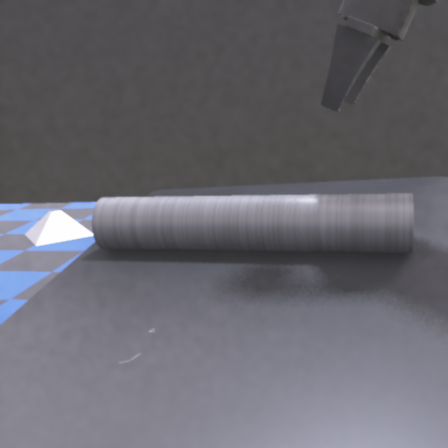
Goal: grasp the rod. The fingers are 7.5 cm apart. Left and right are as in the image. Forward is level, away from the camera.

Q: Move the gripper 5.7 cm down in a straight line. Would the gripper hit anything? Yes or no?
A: No
